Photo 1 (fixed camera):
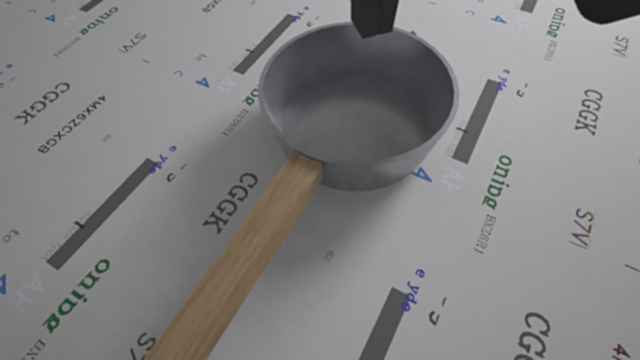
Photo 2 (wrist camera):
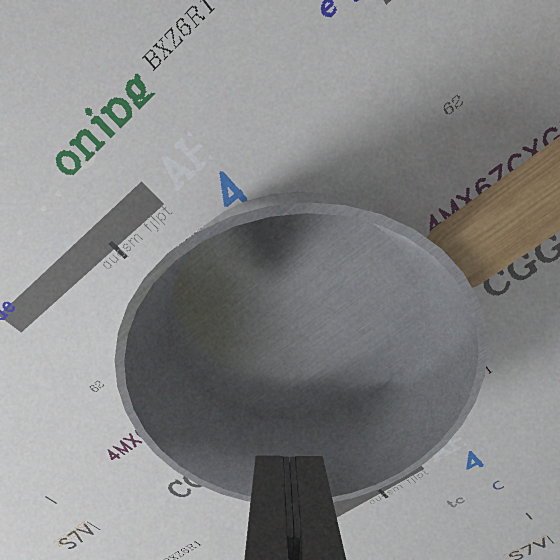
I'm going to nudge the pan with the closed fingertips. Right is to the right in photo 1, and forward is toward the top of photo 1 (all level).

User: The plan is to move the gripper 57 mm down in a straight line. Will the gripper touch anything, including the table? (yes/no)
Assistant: no
